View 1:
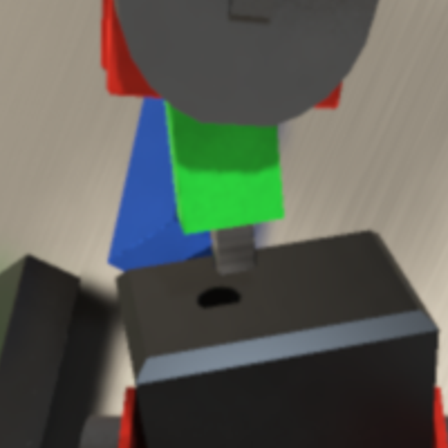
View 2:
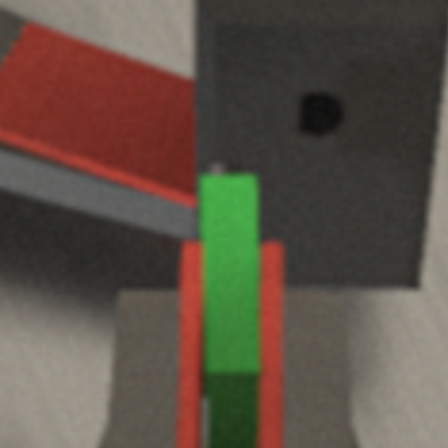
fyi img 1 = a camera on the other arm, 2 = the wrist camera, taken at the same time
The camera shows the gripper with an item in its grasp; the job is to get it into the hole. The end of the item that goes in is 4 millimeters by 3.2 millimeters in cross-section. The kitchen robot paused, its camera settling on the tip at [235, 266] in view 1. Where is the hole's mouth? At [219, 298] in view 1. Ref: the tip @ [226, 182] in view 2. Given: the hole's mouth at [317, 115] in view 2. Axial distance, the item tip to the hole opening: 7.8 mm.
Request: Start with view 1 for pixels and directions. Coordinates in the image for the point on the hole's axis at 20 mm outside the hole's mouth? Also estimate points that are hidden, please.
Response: [196, 108]
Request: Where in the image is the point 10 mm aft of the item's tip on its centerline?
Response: [225, 163]
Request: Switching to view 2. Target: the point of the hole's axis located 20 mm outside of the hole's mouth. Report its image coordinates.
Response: [330, 271]
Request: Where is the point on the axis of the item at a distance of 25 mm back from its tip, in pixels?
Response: [232, 405]
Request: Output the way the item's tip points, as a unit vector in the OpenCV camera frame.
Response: [-0.02, -0.70, 0.72]
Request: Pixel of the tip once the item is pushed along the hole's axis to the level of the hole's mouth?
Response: [225, 125]
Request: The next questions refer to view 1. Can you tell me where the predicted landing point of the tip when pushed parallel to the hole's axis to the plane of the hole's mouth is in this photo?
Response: [242, 335]
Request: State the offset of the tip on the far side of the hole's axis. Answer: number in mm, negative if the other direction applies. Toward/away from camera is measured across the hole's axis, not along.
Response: -7.4
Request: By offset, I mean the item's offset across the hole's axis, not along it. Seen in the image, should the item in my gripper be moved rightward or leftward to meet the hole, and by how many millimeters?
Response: Leftward, 2.0 mm
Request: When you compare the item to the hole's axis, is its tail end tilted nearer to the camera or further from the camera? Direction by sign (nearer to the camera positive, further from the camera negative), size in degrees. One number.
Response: -1
